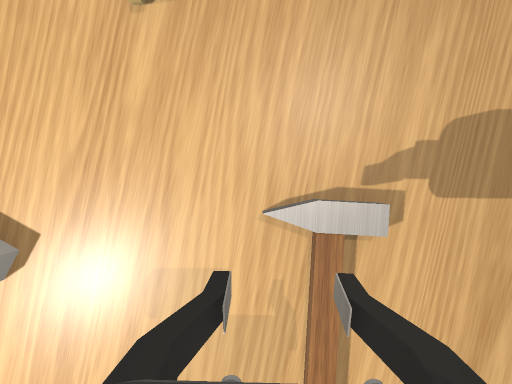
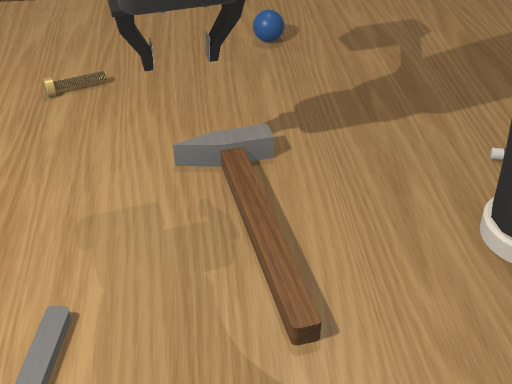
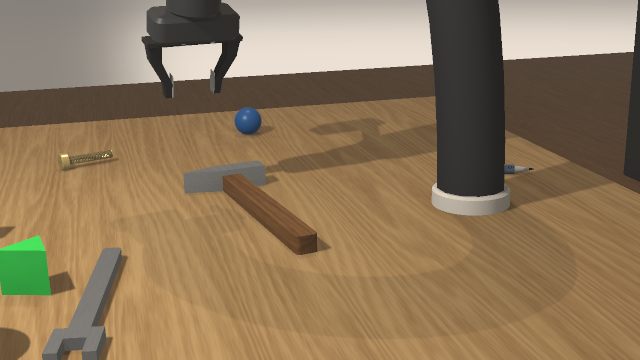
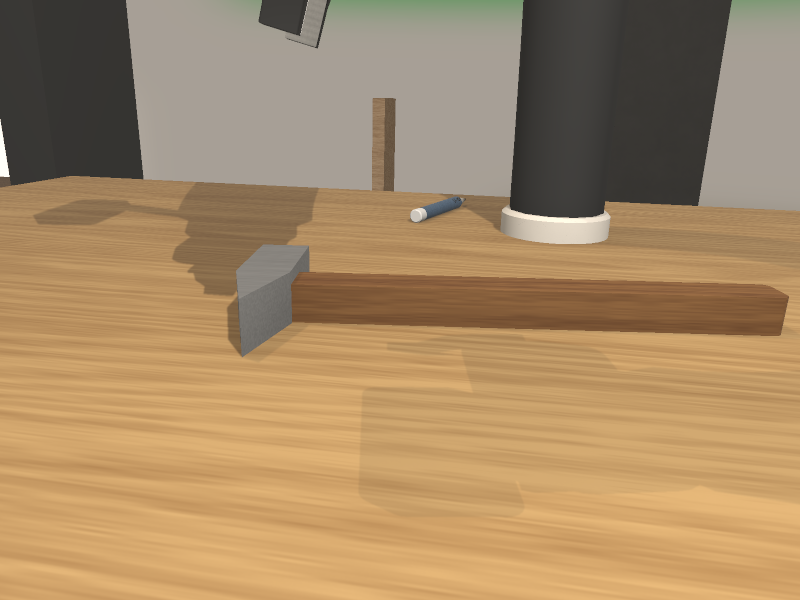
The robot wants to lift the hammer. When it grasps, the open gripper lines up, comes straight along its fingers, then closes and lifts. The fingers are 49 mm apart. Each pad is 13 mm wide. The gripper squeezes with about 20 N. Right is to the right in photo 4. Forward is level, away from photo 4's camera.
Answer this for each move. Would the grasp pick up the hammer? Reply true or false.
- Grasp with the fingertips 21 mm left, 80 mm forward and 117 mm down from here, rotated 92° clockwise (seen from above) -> true
